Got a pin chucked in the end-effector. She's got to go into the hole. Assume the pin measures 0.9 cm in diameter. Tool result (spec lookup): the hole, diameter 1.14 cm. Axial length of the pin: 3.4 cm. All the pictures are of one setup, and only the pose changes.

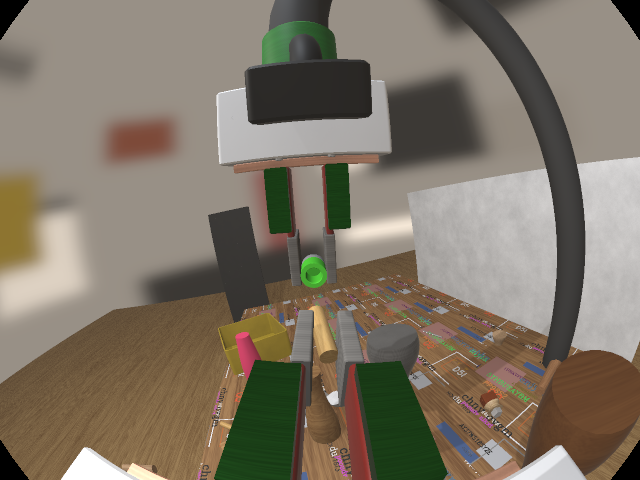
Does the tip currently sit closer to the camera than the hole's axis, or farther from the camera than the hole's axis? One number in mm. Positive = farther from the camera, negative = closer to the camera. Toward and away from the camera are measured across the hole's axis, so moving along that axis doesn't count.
+6.3
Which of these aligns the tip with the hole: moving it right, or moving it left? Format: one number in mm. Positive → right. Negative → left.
-0.1
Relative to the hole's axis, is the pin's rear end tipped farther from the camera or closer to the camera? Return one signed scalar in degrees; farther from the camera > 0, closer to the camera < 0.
+7
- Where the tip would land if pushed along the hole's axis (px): (314, 284)

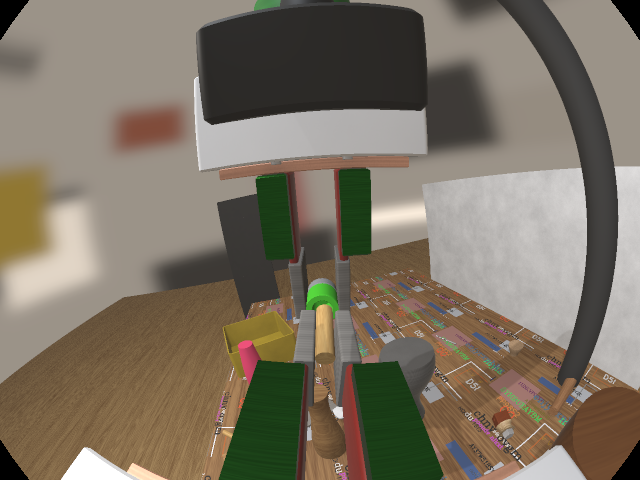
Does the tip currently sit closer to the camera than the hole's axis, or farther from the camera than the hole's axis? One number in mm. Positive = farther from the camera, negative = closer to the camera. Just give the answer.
-1.3
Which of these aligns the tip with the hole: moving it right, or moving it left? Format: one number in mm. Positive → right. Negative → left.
-1.1
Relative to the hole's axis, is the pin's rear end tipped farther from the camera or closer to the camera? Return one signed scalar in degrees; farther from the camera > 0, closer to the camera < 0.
+6
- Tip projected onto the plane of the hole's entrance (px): (324, 307)

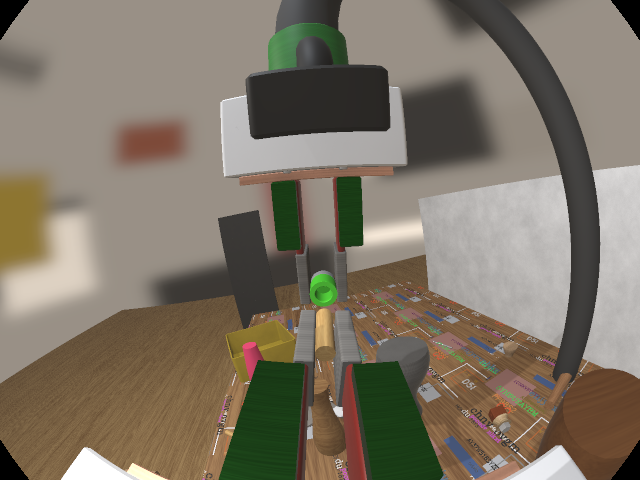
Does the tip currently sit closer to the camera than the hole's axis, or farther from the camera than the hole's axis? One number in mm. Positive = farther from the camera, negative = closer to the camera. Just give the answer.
0.0
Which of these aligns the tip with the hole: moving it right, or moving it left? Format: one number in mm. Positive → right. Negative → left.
0.0
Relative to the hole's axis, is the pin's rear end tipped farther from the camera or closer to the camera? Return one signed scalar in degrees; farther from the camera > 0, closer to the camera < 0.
0
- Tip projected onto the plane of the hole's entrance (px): (323, 294)

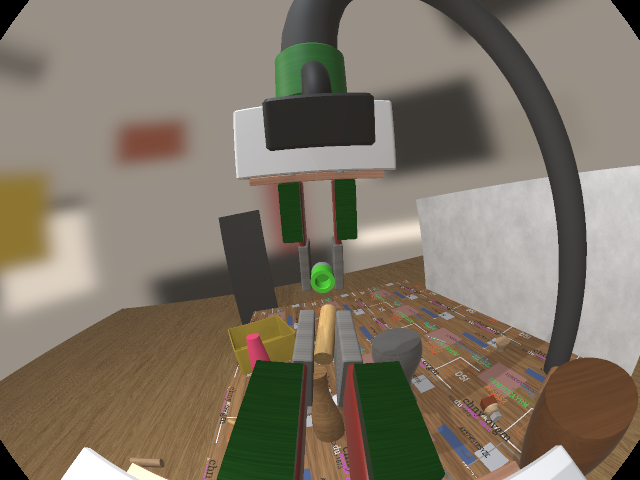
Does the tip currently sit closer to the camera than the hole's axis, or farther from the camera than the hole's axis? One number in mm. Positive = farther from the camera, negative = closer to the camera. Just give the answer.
-3.4
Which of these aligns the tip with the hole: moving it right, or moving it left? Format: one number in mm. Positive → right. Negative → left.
-3.0
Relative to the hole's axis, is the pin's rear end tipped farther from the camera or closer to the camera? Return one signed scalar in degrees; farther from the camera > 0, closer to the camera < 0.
+11
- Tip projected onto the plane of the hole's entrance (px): (326, 277)
